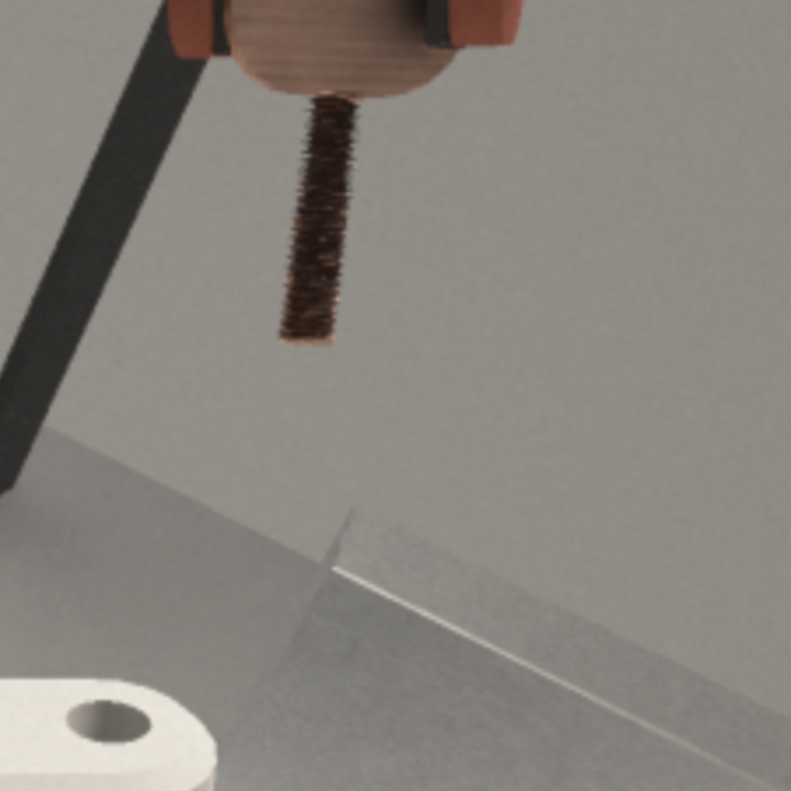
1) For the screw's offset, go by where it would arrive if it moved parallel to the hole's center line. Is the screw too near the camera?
No

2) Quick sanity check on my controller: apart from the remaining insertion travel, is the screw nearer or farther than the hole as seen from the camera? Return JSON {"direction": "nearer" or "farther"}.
{"direction": "farther"}

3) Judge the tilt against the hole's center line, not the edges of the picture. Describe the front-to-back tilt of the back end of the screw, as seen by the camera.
Leaning away from the camera

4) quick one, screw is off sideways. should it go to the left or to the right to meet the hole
to the left

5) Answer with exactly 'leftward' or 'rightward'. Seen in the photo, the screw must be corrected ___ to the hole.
leftward

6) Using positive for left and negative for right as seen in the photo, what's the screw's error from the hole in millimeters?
-12.0 mm
